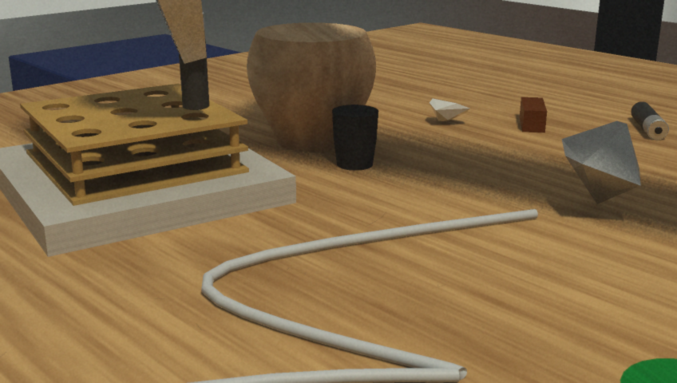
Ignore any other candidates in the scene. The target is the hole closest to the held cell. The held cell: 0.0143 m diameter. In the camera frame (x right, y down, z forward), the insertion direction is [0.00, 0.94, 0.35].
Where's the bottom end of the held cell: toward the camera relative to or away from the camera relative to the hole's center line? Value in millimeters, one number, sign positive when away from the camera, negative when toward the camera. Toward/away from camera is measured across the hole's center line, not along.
-5.4
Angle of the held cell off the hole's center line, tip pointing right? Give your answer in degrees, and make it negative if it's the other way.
1
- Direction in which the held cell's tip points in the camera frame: [0.00, 0.92, 0.38]
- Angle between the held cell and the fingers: 12°
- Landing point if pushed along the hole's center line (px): (196, 119)
